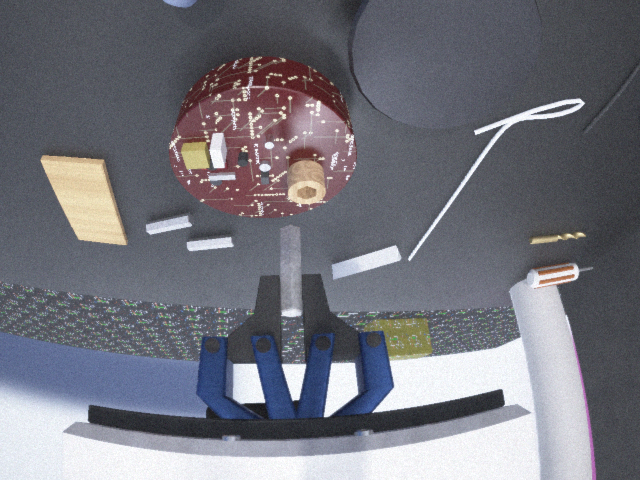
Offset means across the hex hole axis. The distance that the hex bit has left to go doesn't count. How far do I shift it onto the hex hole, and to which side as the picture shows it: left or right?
6.9 mm to the right
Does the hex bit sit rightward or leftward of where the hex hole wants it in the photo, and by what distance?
Leftward, 6.9 mm
